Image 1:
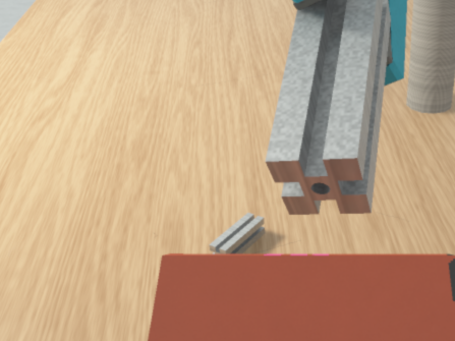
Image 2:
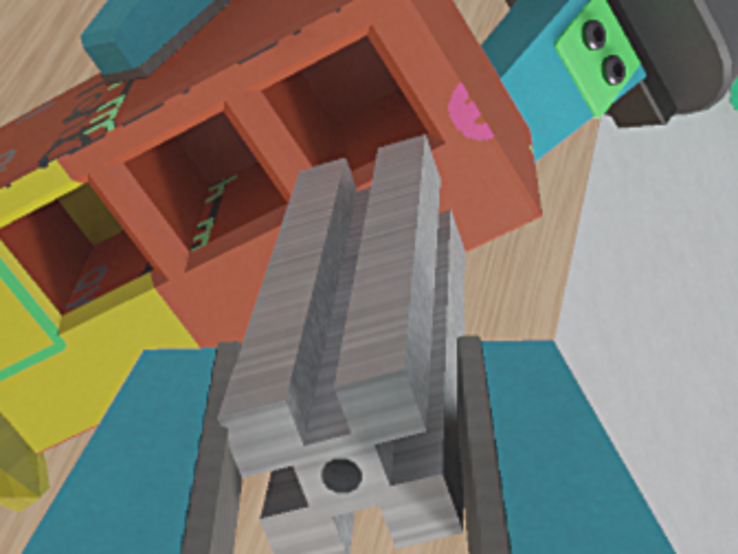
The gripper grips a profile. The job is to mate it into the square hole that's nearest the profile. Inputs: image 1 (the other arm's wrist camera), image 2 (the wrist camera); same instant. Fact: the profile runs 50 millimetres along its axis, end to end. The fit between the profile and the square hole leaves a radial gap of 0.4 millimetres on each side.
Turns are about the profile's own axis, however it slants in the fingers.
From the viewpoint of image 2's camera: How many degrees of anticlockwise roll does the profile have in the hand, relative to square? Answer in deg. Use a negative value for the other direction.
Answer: 17
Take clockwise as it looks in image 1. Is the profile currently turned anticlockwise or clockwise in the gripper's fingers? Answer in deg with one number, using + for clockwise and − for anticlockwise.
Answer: 17
